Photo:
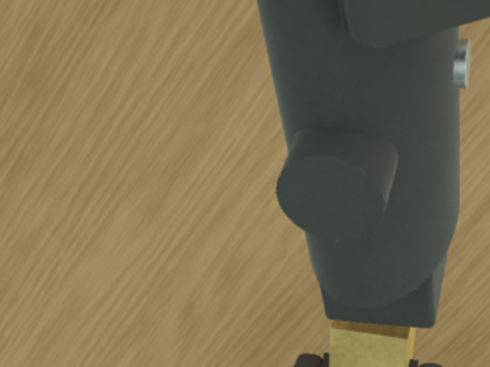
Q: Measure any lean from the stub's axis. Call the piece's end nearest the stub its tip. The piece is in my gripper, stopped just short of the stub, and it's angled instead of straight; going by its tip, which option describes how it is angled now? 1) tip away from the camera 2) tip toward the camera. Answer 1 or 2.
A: 1
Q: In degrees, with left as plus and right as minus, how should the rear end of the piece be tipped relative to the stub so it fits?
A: -7°
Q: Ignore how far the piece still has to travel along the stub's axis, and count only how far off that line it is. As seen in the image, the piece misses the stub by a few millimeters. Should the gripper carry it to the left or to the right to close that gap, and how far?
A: To the left, 2.0 mm
